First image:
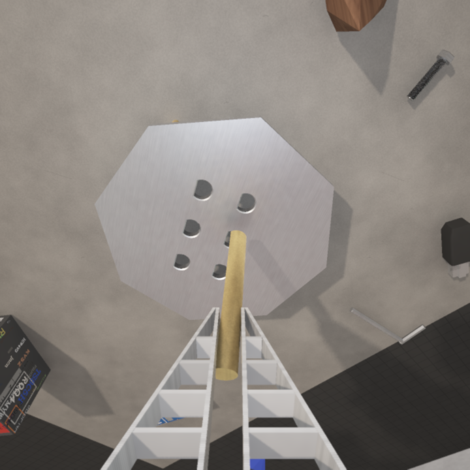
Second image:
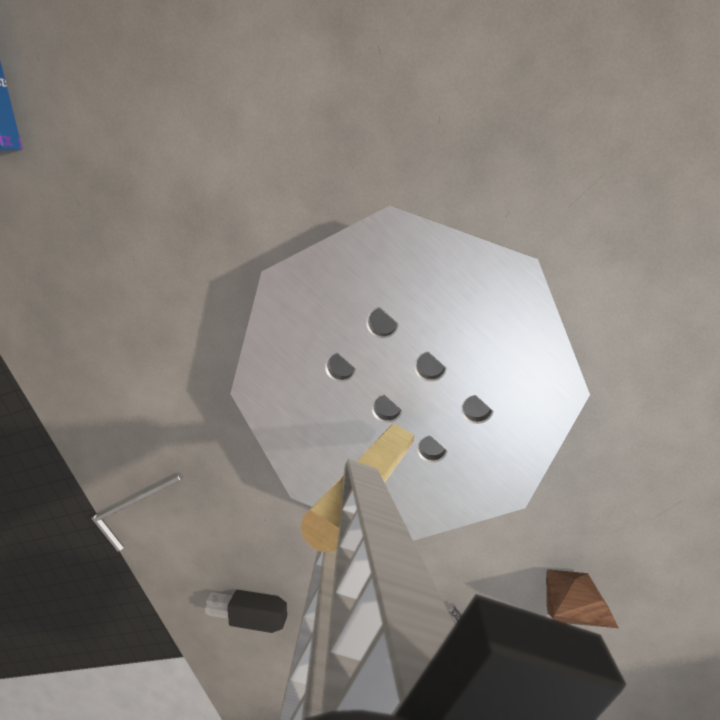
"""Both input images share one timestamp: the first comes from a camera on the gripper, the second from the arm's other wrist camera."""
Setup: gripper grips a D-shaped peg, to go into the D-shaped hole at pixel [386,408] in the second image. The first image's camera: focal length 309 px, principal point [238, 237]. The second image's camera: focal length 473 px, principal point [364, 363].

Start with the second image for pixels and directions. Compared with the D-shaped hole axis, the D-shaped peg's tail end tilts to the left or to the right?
left
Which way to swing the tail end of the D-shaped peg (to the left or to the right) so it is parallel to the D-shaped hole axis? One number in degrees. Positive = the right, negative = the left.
+11
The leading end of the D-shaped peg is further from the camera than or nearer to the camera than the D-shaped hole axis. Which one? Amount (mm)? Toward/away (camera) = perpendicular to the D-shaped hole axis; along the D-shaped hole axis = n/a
5.0 mm further
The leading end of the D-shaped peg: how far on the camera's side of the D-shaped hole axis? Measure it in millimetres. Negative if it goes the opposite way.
-5.0
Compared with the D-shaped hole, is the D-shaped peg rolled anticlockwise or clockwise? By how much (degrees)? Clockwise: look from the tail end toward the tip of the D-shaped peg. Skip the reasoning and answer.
19° anticlockwise
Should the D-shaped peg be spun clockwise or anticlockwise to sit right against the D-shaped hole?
clockwise
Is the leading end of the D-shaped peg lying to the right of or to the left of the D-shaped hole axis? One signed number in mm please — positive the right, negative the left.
+8.3
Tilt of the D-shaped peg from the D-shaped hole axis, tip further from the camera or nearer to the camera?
further
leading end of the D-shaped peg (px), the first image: [236, 237]
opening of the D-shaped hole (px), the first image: [231, 240]
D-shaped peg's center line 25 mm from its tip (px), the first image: [233, 269]
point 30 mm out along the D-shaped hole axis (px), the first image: [231, 267]
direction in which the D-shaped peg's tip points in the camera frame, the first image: [0.06, -0.69, 0.73]
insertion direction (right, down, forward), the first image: [-0.02, -0.52, 0.85]
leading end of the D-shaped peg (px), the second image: [400, 435]
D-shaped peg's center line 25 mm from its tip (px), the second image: [383, 455]
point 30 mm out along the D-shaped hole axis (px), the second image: [377, 440]
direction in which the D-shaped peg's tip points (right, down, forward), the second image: [0.32, -0.15, 0.94]
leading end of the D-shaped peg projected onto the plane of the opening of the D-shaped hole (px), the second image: [402, 423]
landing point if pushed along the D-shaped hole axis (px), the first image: [236, 227]
